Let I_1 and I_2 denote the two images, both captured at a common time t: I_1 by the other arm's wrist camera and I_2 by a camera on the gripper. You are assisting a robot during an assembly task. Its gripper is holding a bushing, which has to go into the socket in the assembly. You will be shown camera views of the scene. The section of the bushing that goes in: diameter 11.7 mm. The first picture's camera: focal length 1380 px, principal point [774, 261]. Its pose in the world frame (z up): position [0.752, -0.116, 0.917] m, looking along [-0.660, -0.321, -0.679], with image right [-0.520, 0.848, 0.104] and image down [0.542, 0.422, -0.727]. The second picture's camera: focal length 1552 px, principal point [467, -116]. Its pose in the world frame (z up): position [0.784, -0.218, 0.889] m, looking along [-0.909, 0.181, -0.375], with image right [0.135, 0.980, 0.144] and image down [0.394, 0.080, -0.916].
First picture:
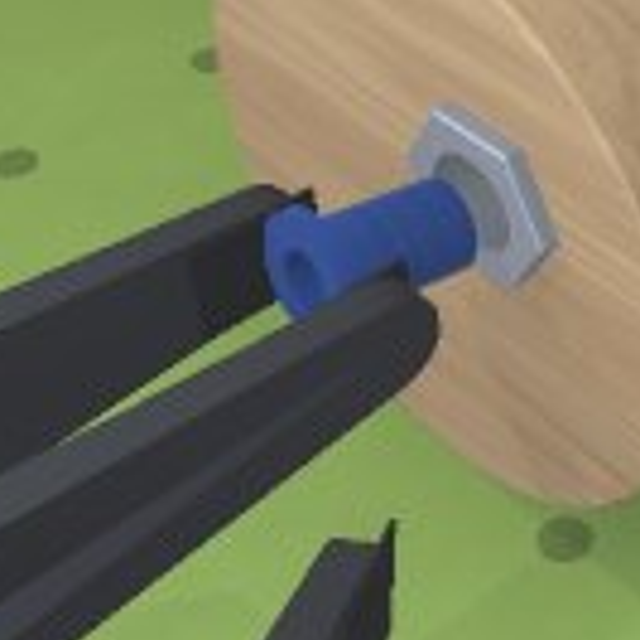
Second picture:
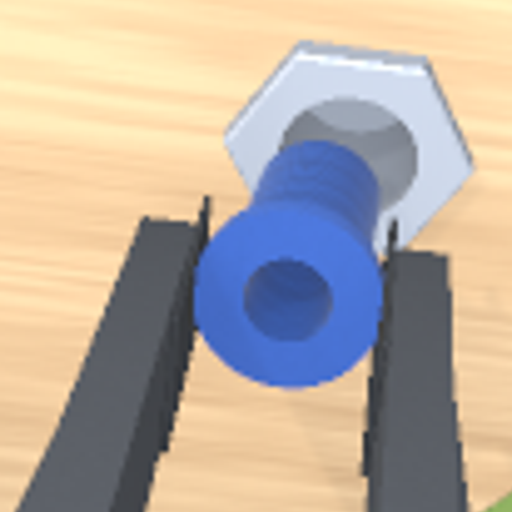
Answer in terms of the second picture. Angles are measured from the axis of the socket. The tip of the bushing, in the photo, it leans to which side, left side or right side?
right
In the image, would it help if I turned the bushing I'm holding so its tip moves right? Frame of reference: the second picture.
No
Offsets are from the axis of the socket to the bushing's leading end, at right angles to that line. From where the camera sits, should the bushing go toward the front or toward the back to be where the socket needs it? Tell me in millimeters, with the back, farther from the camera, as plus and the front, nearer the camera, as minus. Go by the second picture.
-3.3 mm
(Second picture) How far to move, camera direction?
3.3 mm toward the camera.
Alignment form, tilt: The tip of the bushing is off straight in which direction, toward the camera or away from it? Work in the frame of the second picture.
The tip is off straight by 8° away from the camera.
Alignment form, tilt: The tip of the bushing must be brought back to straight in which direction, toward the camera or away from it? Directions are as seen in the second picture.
The tip must be brought back 8° toward the camera.
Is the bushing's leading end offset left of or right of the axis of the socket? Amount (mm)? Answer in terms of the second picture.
2.2 mm left
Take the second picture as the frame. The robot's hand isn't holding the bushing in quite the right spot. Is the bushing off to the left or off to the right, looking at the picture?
It's off to the left.
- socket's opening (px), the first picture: [470, 203]
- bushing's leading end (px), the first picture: [446, 224]
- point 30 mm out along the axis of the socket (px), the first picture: [248, 336]
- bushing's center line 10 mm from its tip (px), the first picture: [374, 252]
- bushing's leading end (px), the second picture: [318, 199]
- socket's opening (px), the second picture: [348, 159]
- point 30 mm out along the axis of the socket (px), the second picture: [319, 376]
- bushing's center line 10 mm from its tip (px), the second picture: [303, 249]
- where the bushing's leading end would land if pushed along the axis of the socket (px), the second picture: [320, 187]
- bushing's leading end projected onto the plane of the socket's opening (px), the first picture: [459, 216]
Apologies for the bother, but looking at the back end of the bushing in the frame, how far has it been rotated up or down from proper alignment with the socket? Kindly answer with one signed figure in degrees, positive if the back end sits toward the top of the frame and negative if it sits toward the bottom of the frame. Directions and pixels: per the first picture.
+8°
